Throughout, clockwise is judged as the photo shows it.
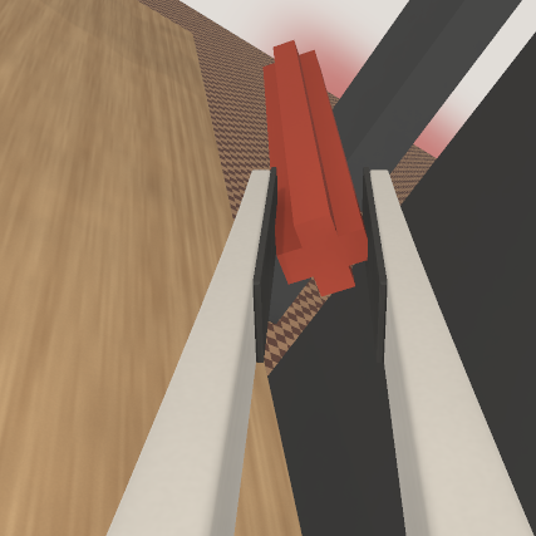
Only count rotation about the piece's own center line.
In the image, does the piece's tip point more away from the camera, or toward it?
away
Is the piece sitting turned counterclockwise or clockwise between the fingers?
counterclockwise
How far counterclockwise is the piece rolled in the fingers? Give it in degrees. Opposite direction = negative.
17
